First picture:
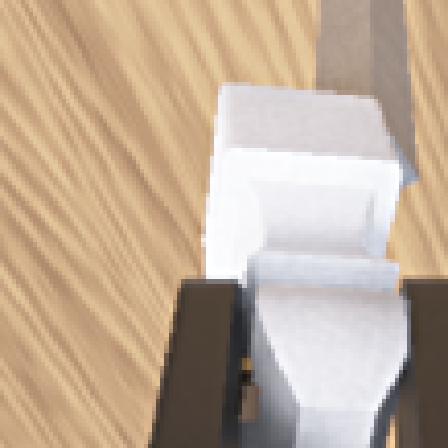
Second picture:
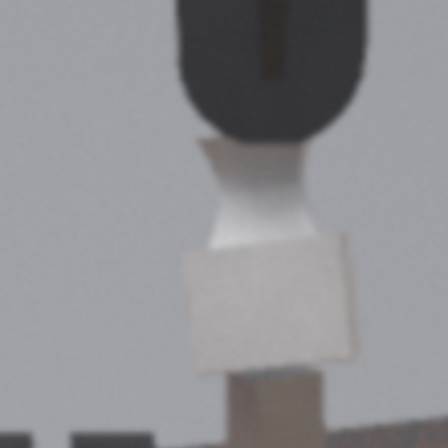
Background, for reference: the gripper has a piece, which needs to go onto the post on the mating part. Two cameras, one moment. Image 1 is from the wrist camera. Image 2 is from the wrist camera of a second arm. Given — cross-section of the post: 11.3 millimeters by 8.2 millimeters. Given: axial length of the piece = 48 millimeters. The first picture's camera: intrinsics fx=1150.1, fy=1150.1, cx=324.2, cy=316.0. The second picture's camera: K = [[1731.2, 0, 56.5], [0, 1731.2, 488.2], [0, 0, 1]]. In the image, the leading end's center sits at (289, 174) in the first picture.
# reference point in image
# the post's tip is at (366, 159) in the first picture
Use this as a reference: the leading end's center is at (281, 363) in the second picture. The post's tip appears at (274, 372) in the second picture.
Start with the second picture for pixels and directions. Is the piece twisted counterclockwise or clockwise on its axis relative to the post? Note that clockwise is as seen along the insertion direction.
Clockwise
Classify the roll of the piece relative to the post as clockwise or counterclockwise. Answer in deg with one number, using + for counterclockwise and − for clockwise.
-39
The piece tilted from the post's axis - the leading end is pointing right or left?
Right
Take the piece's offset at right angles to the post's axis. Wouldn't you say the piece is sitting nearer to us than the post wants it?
Yes
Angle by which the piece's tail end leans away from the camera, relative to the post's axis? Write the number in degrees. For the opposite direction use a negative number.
6
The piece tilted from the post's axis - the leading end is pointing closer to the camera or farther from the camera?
Closer
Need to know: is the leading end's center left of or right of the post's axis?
Right
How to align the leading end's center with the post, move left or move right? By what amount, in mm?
Left, 1 mm
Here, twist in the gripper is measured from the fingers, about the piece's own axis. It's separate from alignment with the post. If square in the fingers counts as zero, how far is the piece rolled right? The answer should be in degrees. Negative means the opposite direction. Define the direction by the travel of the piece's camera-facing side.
-8
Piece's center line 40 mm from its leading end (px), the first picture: (322, 383)
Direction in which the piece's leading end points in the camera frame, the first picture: [-0.10, -0.56, 0.82]
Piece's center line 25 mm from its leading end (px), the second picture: (261, 178)
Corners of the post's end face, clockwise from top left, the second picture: (225, 373), (290, 364), (324, 371), (257, 381)
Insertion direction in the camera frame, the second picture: [0.05, 0.97, 0.24]
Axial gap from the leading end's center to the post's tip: 3 mm
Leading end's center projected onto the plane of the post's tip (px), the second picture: (281, 384)
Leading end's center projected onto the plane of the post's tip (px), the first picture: (290, 161)
